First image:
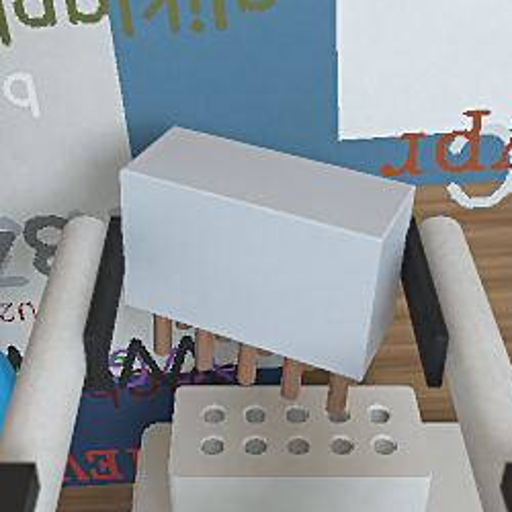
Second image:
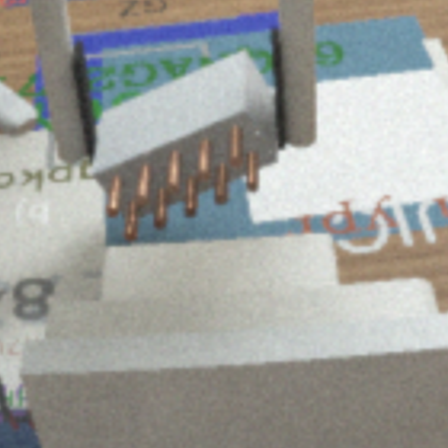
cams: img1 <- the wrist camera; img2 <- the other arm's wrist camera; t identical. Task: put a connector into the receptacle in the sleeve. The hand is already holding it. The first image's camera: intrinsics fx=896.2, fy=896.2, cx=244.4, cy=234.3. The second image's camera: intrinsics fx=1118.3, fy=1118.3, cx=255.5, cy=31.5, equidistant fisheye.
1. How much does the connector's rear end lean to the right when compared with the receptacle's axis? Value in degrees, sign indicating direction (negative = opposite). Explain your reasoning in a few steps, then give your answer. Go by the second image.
Leading end at (181, 200)
30 mm back along its center line: (187, 122)
If it were straight, that would be at (182, 122)
The difference has a component of 5.1 px to the right
At about 4.05 px/mm, that's 5.1 / 4.05 = 1.3 mm
Its rear end leans asin(1.3 / 30) = 2° that way, so its leading end points to the left
Answer: 2

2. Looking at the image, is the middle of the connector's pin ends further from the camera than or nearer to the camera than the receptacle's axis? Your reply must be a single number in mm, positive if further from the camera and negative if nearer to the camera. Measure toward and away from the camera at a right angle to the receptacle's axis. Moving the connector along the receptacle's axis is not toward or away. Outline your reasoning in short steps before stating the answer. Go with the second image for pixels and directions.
The second image: leading end at (181, 200), receptacle at (221, 281)
The first image: leading end at (255, 364), receptacle at (297, 428)
Let g be the gap along the axis, d the offset away from the second image's camera, and s the offset to the right in the second image
s ≈ -8.5 mm
In the second image it looks 18.4 mm out along the axis: 0.7 g - 0.72 d - 0.02 s = 18.4
In the first image it looks 10.4 mm out along the axis: 0.7 g + 0.71 d + 0.11 s = 10.4
Solving: g = 21.1 mm, d = -4.8 mm
Answer: -4.8

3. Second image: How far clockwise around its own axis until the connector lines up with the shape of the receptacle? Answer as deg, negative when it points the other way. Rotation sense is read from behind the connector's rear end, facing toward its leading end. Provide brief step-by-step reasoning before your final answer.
Across its leading end, its midline runs from (115, 226) to (250, 172)
Matched to the receptacle, that would run from (104, 203) to (259, 197)
So it's rolled about 24° clockwise
Answer: -24

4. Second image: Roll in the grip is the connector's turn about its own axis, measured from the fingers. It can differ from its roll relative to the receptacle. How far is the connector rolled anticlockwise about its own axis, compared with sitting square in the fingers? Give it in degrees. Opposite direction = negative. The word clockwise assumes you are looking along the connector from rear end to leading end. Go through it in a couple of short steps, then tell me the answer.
Across its leading end, its midline runs from (115, 226) to (250, 172)
Square in the fingers, that would run from (104, 203) to (259, 197)
So it's rolled about 24° clockwise
Answer: -24

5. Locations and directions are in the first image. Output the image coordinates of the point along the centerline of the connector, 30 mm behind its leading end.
(265, 217)

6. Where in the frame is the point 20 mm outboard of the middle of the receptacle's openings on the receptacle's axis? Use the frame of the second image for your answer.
(219, 220)

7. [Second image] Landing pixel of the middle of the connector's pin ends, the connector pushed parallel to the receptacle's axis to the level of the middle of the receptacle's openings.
(180, 265)

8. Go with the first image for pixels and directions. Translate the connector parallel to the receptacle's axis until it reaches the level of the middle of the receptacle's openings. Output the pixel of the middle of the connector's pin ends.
(255, 450)

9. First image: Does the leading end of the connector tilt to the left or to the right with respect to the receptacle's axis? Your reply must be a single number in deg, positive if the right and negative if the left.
-2

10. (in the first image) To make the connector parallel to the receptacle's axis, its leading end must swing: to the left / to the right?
right
